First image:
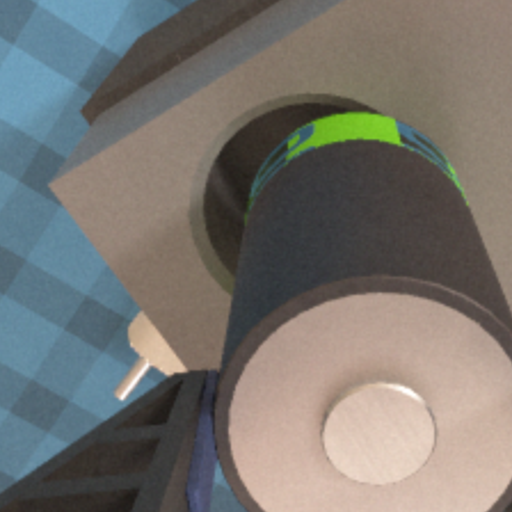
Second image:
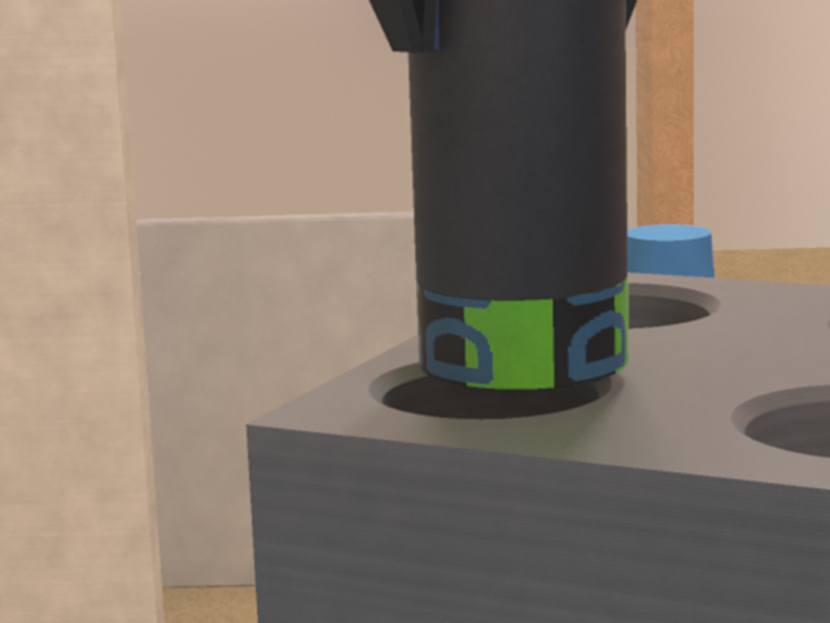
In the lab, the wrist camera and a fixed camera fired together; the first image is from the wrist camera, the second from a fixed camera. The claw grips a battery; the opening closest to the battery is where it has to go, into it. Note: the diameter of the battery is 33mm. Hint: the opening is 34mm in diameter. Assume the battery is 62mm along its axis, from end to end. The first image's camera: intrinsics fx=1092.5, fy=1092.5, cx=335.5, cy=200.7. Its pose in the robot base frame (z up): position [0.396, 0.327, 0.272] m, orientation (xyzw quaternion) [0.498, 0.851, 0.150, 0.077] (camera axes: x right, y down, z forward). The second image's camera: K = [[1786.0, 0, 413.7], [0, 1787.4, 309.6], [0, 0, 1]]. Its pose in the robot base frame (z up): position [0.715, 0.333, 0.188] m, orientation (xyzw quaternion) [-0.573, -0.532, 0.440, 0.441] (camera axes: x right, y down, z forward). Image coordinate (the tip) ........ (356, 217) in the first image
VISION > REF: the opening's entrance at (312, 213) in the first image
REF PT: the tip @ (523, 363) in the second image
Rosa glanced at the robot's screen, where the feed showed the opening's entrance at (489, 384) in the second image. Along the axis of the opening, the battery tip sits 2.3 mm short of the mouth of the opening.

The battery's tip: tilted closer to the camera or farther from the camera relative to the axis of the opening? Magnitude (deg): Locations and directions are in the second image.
0 degrees
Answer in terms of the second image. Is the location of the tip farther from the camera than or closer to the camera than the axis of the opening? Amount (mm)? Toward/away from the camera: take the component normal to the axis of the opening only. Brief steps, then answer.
The second image: tip at (523, 363), opening at (489, 384)
The first image: tip at (356, 217), opening at (312, 213)
Let g be the gap along the axis, d the offset away from the second image's camera, and s the offset to the right in the second image
s ≈ 5.3 mm
In the second image it looks 3.2 mm out along the axis: 0.96 g + 0.27 d = 3.2
In the first image it looks 0.6 mm out along the axis: 0.34 g - 0.78 d + 0.53 s = 0.6
Solving: g = 2.3 mm, d = 3.8 mm
Answer: 3.8 mm farther
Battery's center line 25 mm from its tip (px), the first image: (363, 283)
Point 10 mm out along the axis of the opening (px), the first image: (312, 237)
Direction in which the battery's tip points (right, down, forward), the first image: [-0.02, -0.33, 0.94]
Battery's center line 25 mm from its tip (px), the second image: (519, 206)
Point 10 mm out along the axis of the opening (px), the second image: (488, 322)
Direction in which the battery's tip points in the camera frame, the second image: [0.04, 0.97, 0.22]
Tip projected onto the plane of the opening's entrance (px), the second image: (523, 377)
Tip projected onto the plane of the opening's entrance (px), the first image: (355, 212)
